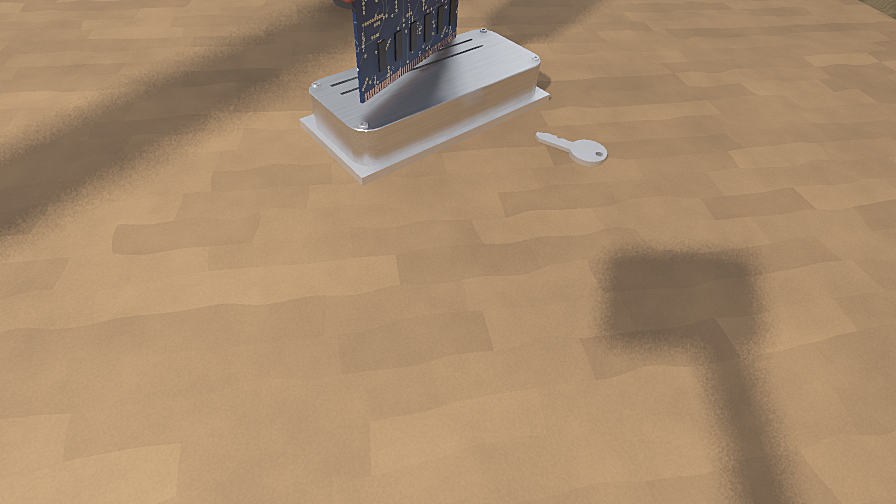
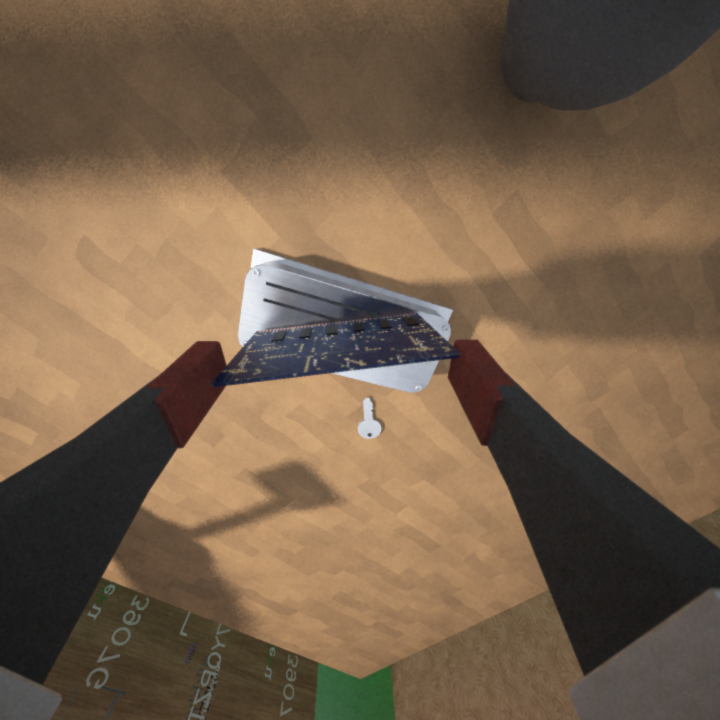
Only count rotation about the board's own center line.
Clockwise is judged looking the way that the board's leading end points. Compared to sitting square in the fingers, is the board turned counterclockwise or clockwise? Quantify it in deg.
5° counterclockwise
